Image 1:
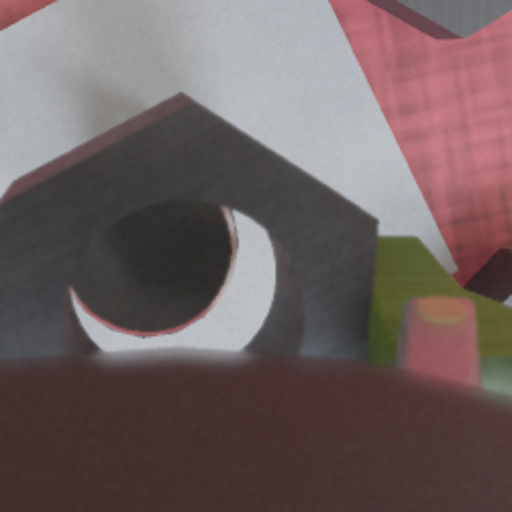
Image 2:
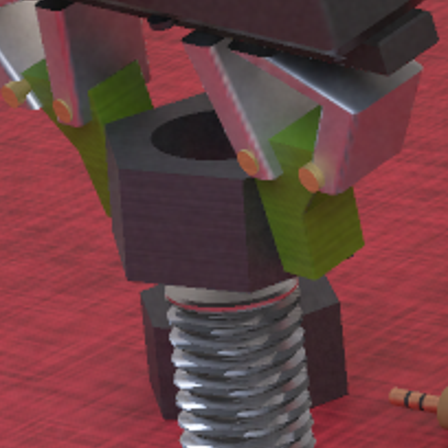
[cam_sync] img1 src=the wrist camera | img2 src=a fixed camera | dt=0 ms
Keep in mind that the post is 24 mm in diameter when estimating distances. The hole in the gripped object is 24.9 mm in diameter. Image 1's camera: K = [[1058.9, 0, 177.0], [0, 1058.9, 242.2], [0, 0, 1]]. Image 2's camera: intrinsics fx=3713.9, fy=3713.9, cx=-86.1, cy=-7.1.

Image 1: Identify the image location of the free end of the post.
(146, 249)
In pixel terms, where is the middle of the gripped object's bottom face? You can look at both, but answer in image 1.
(173, 277)
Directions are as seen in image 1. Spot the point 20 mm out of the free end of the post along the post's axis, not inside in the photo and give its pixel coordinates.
(141, 285)
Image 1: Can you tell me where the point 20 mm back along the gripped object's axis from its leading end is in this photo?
(183, 320)
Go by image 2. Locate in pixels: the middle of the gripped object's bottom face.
(231, 245)
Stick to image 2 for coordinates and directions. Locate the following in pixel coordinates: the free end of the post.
(231, 280)
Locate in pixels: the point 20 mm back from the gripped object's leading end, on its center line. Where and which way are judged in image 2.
(223, 136)
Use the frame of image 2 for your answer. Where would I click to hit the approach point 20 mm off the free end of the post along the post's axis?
(219, 171)
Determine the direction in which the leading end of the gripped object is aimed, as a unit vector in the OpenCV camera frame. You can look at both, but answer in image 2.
[0.09, 0.95, 0.30]
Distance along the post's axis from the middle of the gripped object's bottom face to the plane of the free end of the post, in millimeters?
8 mm
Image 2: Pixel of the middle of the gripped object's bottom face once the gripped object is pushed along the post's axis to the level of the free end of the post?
(235, 287)
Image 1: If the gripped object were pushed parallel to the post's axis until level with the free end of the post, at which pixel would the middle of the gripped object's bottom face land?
(173, 264)
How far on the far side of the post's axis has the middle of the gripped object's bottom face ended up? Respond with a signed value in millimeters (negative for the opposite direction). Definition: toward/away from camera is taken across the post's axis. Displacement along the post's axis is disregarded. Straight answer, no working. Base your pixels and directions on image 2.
-4
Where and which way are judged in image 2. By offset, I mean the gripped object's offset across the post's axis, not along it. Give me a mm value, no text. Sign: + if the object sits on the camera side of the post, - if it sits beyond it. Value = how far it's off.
4
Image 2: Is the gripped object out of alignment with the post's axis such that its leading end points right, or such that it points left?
left
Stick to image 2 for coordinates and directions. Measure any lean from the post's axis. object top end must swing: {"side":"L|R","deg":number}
{"side":"L","deg":2}
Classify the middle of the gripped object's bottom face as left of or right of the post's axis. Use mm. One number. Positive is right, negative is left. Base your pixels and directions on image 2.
1
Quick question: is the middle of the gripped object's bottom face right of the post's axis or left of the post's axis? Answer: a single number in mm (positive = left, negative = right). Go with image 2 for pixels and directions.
-1
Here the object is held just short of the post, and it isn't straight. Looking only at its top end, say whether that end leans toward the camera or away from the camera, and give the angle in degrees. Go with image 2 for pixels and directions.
Toward the camera, 3°
